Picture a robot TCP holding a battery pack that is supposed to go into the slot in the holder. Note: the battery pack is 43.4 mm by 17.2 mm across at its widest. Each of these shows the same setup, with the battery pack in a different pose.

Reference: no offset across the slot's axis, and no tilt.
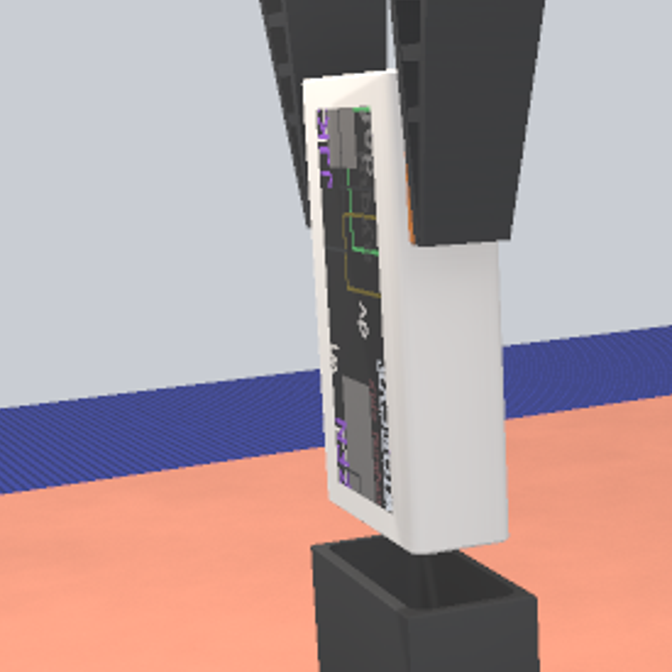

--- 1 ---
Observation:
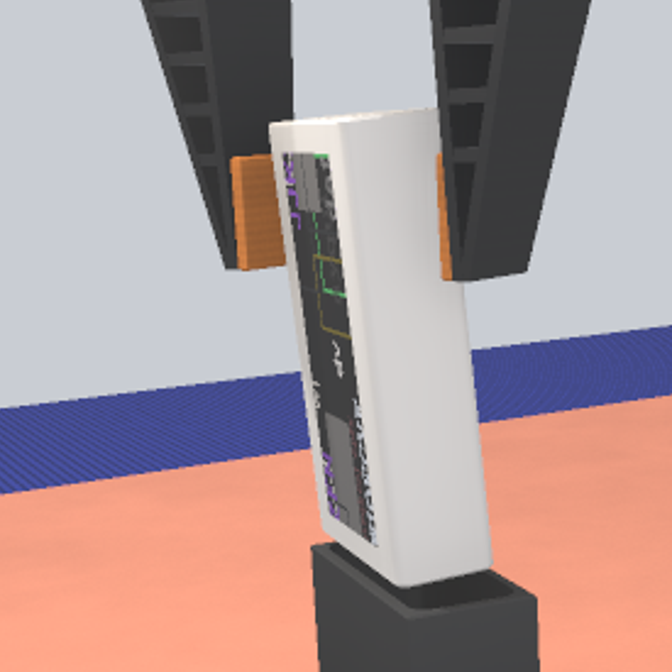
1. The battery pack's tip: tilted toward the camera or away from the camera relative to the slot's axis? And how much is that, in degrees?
1° away
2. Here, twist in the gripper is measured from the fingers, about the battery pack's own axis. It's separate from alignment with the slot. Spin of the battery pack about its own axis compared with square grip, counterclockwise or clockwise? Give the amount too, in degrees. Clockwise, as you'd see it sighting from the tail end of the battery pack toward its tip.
27° clockwise
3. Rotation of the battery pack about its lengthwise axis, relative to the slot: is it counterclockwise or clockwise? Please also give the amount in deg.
1° clockwise
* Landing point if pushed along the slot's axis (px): (404, 562)

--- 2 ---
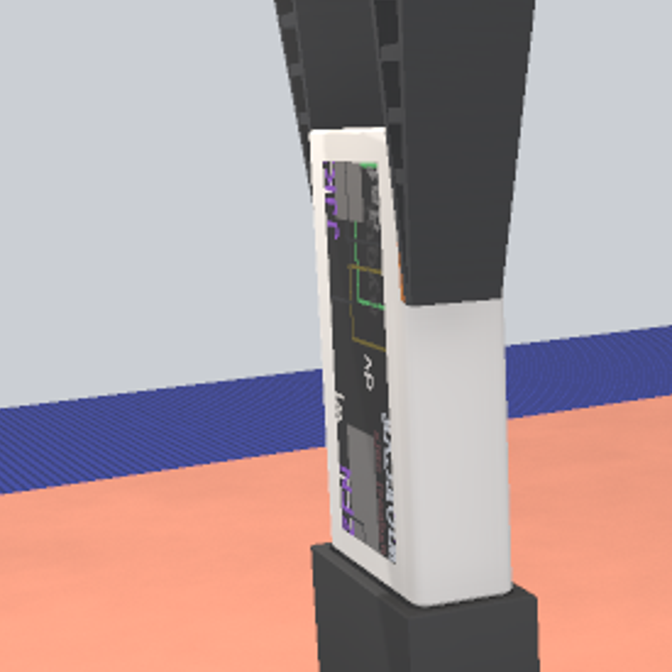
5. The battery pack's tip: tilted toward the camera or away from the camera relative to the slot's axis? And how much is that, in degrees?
0°
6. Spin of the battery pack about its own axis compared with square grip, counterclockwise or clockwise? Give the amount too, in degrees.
6° counterclockwise
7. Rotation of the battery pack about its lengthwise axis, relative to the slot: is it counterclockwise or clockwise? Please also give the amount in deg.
0°
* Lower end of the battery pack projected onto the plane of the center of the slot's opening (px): (417, 568)

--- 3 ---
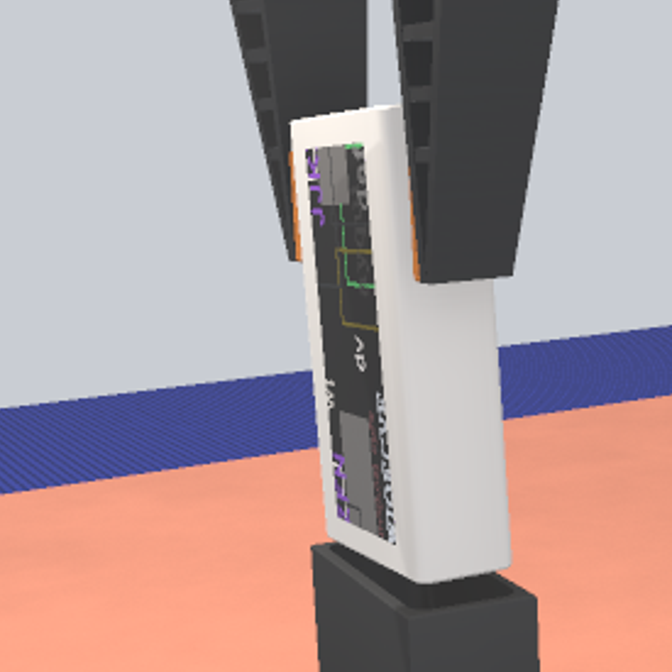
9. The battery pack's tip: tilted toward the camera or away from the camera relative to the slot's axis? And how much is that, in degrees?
2° toward
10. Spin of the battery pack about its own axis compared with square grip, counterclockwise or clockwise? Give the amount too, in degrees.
3° clockwise
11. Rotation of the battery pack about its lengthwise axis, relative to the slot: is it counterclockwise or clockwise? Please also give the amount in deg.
2° counterclockwise
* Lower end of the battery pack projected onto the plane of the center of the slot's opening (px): (415, 567)

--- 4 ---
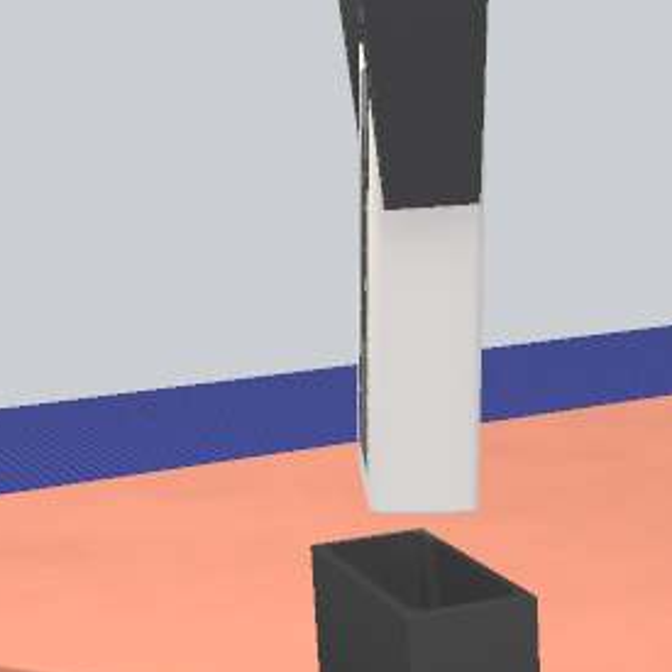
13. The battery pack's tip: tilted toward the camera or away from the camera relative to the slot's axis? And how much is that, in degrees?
1° toward
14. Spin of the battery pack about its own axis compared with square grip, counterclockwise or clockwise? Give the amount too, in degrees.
0°
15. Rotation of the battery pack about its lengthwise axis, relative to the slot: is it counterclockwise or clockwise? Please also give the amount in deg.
17° clockwise
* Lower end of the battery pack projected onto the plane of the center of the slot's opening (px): (418, 567)

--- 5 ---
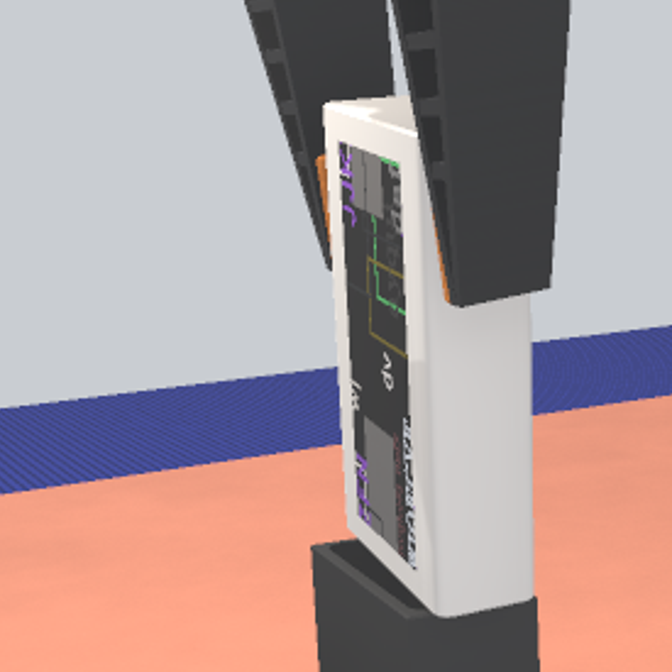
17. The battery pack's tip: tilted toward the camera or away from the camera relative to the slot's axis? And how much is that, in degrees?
7° away
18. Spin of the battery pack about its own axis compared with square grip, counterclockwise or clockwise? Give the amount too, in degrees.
0°
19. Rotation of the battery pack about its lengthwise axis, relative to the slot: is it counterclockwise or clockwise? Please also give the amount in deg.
0°
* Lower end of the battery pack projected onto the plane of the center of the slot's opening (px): (436, 577)

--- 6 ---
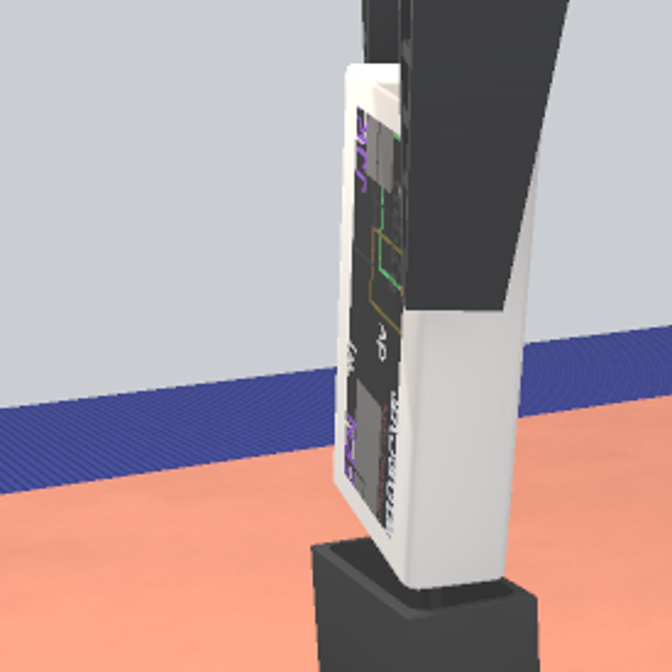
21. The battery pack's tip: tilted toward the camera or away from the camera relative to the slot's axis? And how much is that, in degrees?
12° away
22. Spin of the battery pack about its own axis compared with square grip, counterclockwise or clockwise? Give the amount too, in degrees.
12° counterclockwise
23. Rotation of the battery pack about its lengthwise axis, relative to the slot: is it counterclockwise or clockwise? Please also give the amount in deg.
3° clockwise
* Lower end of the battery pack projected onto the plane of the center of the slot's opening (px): (416, 568)

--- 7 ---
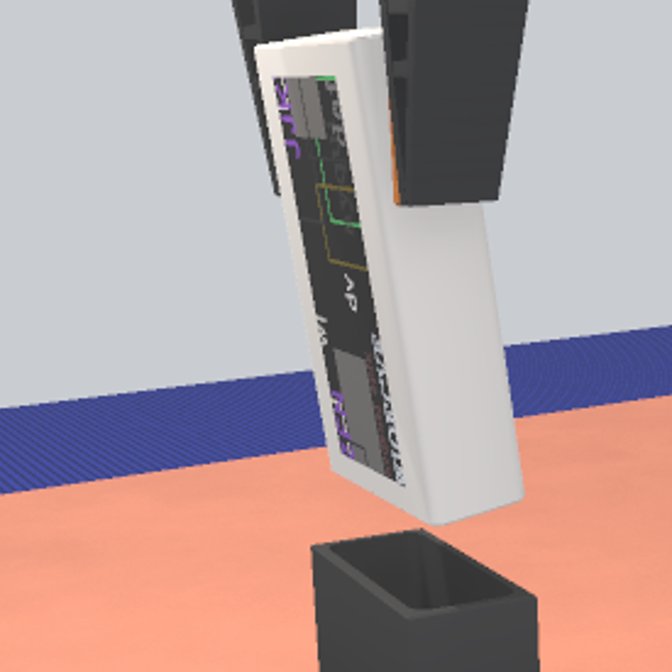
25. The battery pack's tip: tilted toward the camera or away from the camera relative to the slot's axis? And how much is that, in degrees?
5° away
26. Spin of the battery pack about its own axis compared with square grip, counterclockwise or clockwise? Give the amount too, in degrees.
0°
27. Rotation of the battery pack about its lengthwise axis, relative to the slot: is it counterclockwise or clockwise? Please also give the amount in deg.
3° counterclockwise
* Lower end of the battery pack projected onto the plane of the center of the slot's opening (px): (427, 571)
